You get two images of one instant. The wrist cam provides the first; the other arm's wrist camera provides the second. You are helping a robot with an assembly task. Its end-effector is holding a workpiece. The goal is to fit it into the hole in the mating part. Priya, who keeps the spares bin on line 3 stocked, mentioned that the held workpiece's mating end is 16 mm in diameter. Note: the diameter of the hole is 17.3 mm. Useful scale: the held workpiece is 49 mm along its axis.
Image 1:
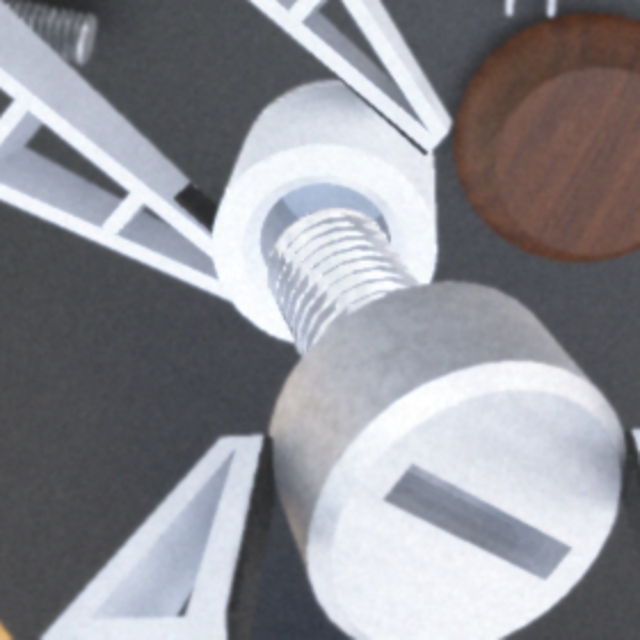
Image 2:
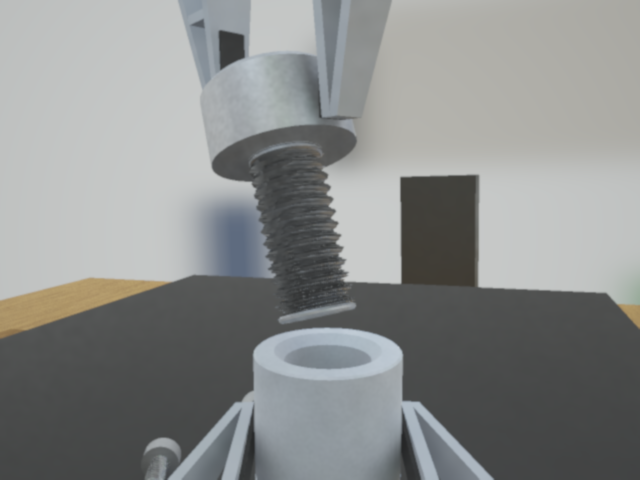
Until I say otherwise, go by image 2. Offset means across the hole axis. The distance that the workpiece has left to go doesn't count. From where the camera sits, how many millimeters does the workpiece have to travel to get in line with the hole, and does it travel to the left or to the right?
1.9 mm, to the right

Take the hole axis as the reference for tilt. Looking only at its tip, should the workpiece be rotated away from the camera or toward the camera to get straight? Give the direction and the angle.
Away from the camera, 17°

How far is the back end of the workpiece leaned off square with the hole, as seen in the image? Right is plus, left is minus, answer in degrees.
-12°

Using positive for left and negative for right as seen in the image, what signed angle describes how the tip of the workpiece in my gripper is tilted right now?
-12°

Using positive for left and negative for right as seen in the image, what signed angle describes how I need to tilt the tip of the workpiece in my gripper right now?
12°
